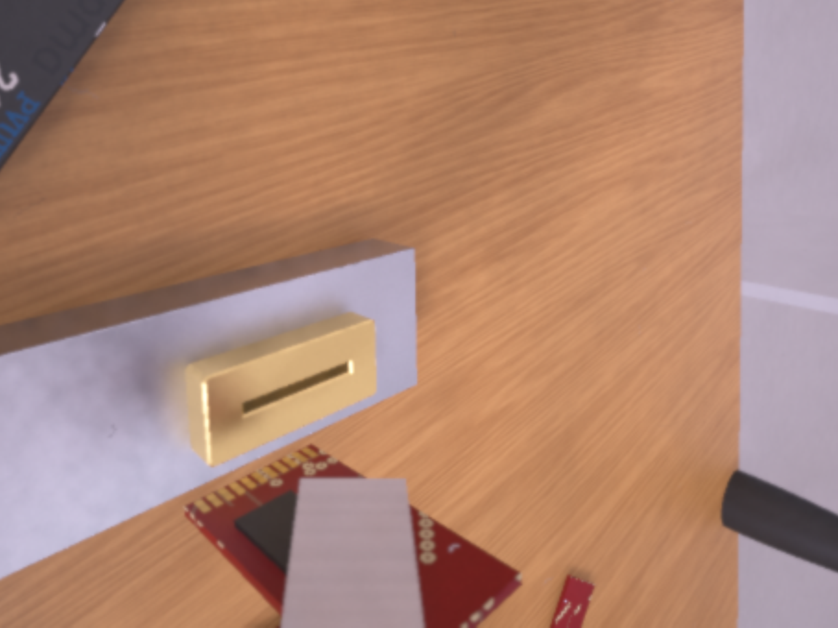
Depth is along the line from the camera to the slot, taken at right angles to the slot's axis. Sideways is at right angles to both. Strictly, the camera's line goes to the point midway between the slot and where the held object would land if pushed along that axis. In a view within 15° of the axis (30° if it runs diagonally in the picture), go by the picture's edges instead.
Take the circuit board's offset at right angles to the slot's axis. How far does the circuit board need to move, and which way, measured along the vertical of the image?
16 mm toward the top
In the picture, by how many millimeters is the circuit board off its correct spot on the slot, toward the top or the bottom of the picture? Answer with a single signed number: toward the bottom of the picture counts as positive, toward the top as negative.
+16 mm
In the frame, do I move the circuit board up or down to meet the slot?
up
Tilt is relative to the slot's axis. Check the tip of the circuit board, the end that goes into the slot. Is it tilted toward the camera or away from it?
Away from it
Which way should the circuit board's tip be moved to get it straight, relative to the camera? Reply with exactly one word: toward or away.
toward
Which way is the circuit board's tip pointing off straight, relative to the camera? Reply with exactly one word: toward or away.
away
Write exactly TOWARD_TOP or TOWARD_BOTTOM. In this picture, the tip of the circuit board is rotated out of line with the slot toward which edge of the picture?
TOWARD_BOTTOM
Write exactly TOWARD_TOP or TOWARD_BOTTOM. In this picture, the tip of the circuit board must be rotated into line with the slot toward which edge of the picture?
TOWARD_TOP
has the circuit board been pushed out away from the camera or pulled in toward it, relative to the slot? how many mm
pulled in toward the camera, 5 mm
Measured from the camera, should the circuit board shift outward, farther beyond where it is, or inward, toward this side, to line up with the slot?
Outward
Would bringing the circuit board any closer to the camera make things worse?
Yes
